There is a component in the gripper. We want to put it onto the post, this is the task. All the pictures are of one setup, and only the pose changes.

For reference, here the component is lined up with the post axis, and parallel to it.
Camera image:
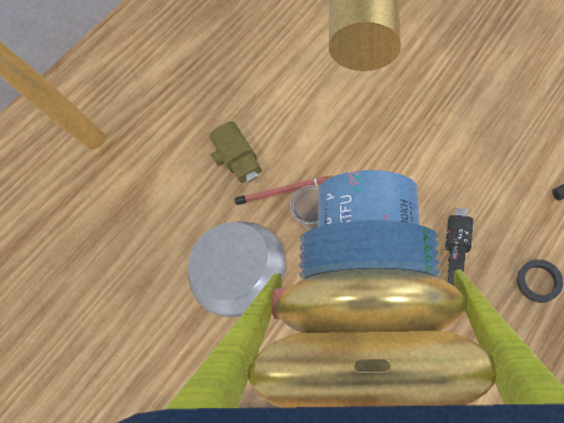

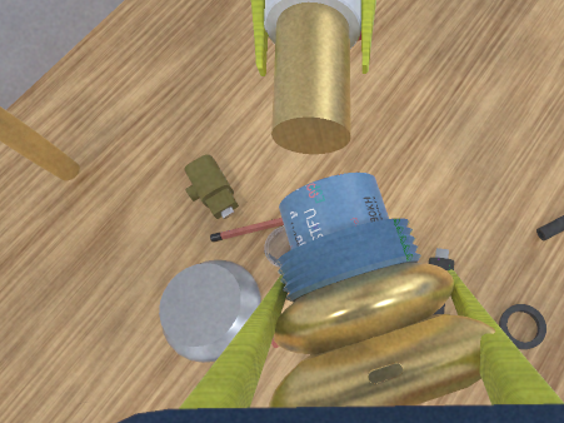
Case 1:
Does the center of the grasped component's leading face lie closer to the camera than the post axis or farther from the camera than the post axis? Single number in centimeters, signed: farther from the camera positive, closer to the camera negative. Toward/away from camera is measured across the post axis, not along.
+0.01

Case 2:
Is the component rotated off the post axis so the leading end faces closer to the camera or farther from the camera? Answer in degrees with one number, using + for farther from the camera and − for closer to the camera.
-2

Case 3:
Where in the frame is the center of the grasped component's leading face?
(327, 194)

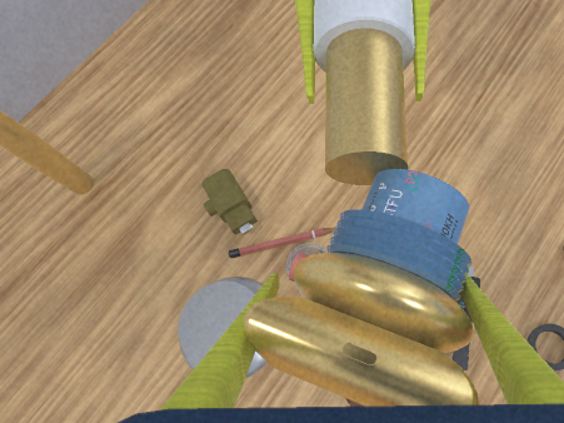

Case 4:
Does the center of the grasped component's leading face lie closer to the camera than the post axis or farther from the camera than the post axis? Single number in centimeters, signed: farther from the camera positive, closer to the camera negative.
+0.78

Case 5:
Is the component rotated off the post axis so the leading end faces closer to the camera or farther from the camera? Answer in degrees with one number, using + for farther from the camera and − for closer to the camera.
+3

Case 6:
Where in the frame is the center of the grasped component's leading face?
(421, 194)

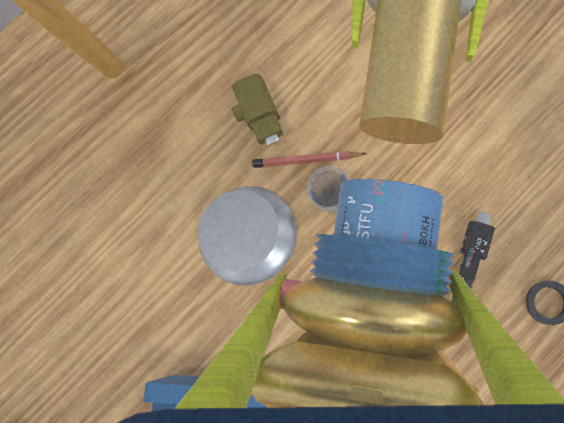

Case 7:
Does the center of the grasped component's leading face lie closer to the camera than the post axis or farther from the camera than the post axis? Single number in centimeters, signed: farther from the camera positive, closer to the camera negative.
+0.30

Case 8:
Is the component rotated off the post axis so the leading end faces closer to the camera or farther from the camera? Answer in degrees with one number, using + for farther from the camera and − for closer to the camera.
+1

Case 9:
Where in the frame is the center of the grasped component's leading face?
(391, 191)

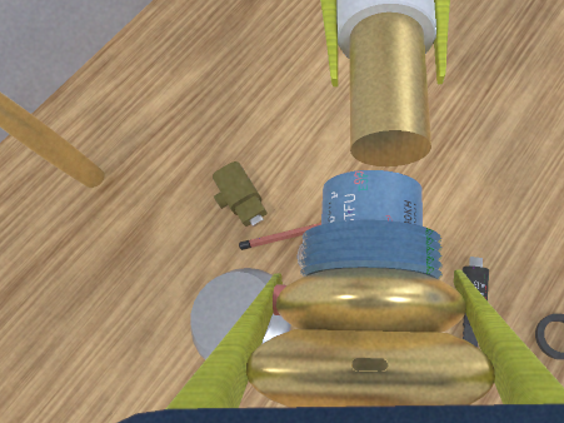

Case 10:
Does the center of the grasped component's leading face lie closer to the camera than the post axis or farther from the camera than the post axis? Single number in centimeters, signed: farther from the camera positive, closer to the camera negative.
+0.42

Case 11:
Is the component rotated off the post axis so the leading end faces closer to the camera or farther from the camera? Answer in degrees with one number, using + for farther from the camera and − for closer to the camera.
0

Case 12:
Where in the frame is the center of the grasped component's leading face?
(372, 189)

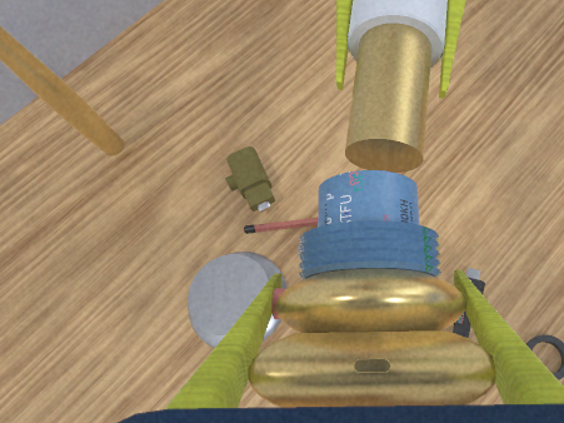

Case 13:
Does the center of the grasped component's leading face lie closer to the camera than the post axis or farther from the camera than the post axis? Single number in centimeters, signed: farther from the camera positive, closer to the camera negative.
+0.03

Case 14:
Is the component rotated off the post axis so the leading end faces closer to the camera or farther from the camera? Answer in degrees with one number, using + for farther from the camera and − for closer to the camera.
+1

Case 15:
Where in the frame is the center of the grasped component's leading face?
(367, 189)

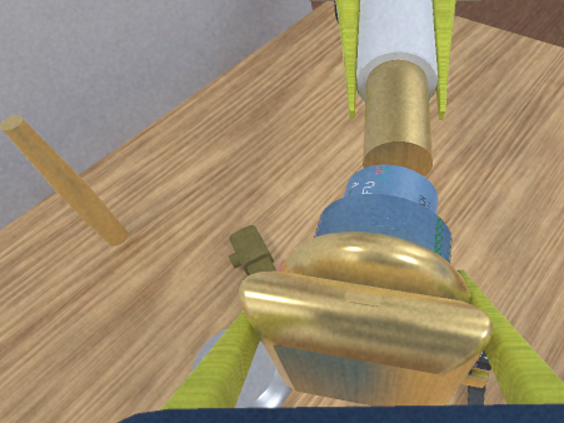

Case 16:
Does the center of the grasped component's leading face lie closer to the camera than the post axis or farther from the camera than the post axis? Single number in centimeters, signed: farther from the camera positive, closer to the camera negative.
-0.39

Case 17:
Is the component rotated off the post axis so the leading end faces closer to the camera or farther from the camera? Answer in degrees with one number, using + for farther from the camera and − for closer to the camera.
+5

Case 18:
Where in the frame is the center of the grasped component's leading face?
(391, 196)

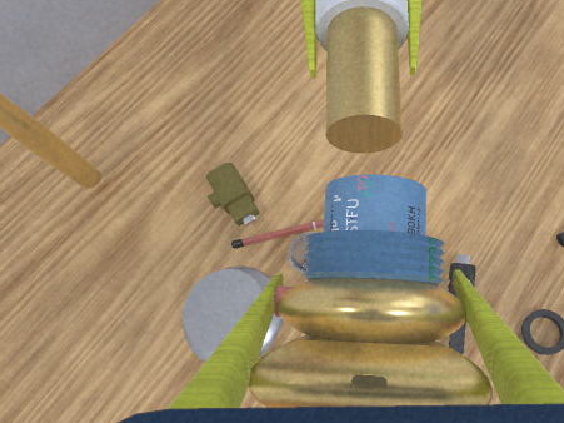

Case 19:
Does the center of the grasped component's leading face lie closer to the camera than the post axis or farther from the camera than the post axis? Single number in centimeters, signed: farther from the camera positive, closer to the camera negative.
-0.32

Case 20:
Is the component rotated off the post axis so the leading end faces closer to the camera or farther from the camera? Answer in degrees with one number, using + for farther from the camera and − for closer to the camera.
-7

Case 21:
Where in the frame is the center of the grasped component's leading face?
(376, 189)
